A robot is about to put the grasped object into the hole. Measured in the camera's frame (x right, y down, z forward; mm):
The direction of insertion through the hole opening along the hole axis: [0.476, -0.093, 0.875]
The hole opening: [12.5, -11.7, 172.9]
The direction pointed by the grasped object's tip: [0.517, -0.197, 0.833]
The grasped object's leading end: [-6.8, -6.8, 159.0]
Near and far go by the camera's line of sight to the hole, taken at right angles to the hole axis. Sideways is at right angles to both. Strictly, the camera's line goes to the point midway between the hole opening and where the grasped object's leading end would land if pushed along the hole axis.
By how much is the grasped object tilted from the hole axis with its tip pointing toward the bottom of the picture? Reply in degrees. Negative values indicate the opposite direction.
-6
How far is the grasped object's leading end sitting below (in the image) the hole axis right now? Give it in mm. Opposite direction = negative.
2
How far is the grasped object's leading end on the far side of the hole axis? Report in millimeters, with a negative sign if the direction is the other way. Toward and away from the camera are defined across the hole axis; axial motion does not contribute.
11
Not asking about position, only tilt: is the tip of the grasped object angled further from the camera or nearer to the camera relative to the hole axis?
nearer
